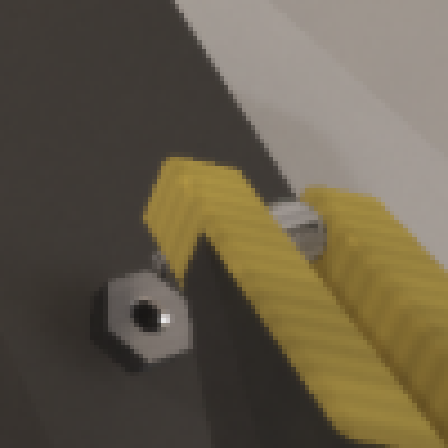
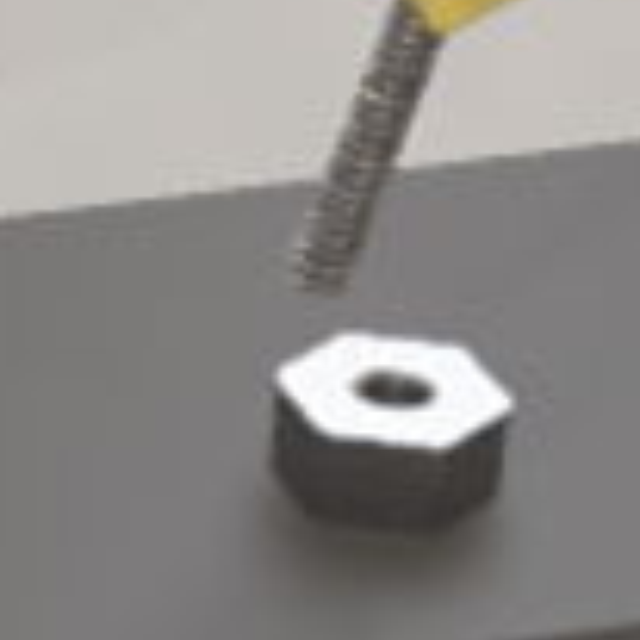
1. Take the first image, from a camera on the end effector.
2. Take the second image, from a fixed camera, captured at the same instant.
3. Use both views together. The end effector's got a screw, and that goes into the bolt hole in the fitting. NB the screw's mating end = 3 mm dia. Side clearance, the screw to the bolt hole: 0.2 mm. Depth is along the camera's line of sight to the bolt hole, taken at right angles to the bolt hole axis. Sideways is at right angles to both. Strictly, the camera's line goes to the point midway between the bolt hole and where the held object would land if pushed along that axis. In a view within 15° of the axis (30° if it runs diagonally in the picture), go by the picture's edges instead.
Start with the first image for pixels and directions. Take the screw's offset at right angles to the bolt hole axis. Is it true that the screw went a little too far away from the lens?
Yes
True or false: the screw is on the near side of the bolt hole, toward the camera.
False
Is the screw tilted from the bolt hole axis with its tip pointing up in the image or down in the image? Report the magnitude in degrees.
10° up
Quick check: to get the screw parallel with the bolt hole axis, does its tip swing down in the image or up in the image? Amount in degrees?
10° down
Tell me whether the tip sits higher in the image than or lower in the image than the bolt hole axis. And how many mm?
2.9 mm higher
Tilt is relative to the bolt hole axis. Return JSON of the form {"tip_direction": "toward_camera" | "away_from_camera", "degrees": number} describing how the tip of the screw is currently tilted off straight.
{"tip_direction": "away_from_camera", "degrees": 10}
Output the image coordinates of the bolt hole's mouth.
x=148, y=314
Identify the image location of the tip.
x=165, y=264
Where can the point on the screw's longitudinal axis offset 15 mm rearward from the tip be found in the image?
x=235, y=246
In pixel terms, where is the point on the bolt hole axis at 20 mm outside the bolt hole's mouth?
x=239, y=247
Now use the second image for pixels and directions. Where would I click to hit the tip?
x=314, y=284
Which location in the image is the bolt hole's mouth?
x=393, y=389
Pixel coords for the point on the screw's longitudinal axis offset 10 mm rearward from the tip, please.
x=390, y=91
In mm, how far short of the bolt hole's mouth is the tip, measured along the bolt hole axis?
4.8 mm
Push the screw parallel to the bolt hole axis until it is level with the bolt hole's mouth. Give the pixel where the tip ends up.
x=304, y=380
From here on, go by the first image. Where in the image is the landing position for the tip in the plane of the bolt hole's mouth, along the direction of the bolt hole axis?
x=146, y=280
